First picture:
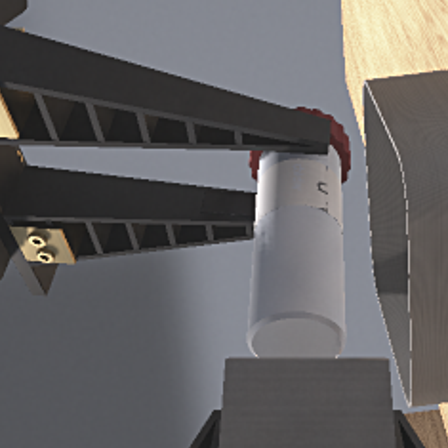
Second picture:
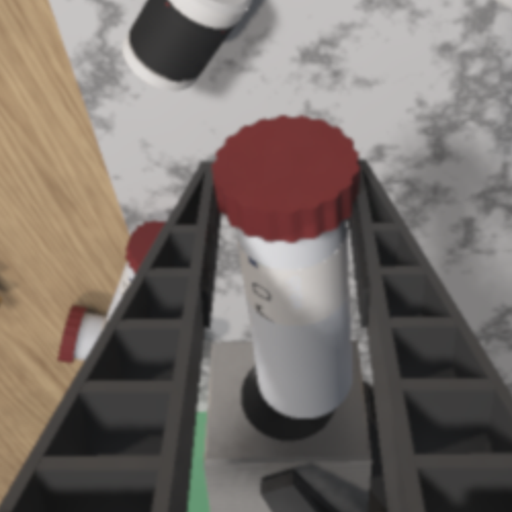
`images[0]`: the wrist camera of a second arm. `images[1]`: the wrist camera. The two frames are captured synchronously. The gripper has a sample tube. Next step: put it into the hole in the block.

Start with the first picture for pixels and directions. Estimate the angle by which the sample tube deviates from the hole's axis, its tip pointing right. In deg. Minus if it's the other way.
0
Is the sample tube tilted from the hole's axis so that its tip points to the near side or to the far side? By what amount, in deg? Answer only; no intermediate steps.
near side, 3 deg
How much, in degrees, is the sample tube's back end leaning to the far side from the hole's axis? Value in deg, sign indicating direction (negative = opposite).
+3
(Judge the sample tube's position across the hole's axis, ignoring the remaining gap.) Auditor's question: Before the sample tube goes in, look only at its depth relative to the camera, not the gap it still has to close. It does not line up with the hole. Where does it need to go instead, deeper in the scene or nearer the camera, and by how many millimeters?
Deeper in the scene, 4.2 mm
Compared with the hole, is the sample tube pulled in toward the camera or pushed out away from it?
Pulled in
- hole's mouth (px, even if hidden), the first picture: (308, 399)
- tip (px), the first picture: (296, 345)
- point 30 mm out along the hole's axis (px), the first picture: (308, 294)
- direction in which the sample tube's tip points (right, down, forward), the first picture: [-0.01, 0.80, -0.60]
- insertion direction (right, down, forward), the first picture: [0.00, 0.83, -0.55]
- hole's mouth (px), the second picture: (288, 394)
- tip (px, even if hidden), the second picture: (305, 376)
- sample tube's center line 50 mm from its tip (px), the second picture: (292, 234)
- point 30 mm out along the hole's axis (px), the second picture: (287, 320)
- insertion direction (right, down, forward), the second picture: [0.03, 0.83, 0.56]
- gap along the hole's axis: 12.1 mm
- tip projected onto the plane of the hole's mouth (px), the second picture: (305, 404)
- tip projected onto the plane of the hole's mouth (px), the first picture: (295, 390)
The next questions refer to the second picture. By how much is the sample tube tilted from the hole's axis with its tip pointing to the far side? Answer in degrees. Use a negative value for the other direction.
0
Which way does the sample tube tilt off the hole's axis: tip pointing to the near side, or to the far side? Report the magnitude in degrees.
0 deg
